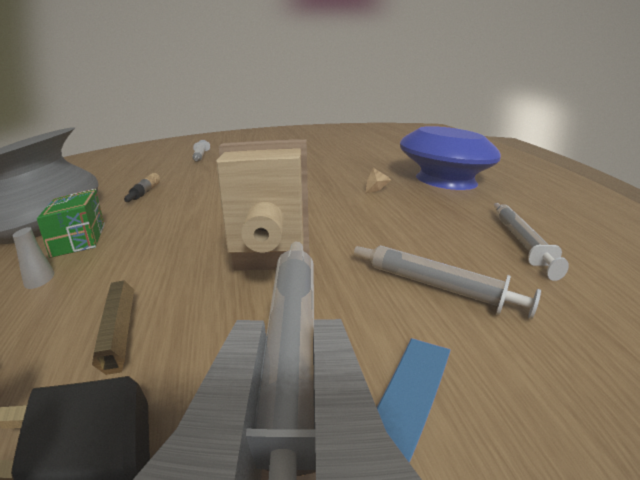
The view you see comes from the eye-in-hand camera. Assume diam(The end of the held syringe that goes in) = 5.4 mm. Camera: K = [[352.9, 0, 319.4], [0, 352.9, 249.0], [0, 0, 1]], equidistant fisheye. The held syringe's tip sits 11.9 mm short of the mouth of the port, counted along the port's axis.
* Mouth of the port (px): [261, 234]
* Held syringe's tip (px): [296, 247]
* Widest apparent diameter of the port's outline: 15 px
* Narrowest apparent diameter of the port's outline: 14 px
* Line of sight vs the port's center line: 27 degrees
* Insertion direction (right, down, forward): [-0.04, -0.47, 0.88]
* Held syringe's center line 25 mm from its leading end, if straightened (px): [294, 288]
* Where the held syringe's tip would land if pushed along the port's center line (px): [297, 232]
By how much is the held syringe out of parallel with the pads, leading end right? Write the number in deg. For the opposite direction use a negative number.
0
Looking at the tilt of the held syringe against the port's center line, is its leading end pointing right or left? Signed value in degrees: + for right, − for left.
1
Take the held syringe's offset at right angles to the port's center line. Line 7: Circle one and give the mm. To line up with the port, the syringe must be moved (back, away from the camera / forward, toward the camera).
Back, away from the camera, 3.3 mm
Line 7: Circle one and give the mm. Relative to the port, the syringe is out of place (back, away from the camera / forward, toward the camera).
Forward, toward the camera, 3.3 mm
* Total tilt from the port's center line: 1 degree
